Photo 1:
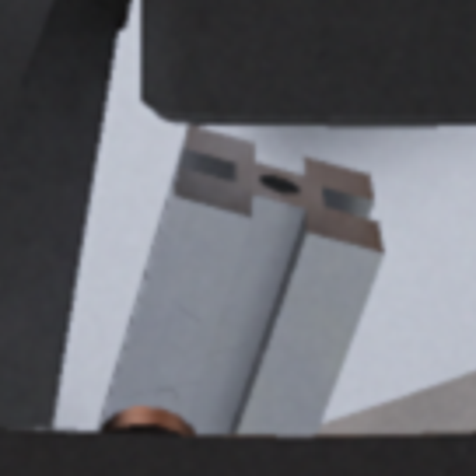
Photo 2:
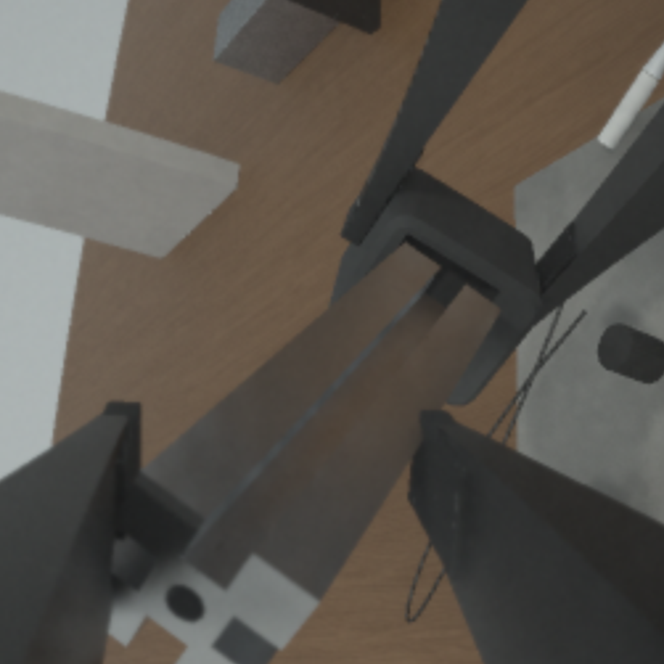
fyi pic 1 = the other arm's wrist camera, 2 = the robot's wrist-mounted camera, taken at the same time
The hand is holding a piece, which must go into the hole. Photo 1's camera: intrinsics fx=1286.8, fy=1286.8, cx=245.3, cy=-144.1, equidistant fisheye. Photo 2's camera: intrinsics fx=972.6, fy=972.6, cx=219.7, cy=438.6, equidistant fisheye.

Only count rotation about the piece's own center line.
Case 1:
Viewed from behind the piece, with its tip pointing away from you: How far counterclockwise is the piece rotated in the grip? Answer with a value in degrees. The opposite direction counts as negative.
-26
